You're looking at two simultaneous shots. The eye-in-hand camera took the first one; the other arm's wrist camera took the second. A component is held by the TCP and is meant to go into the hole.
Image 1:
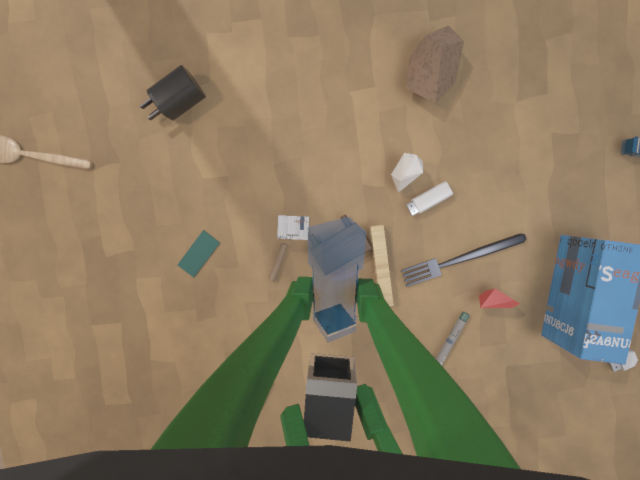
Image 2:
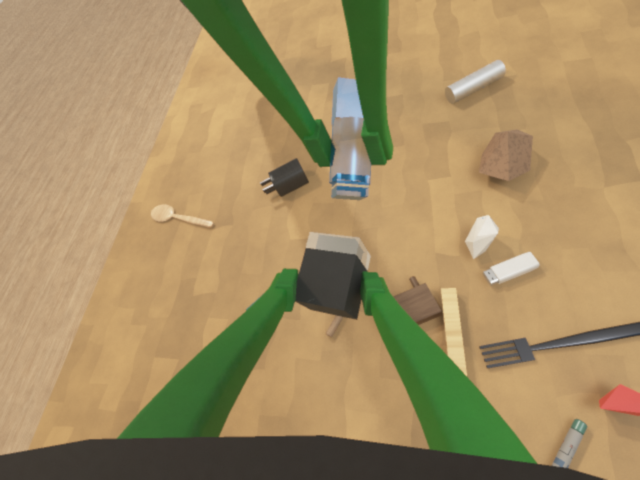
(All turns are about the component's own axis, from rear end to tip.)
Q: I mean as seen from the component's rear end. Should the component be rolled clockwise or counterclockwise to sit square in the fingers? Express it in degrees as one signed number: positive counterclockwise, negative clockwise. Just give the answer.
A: -29
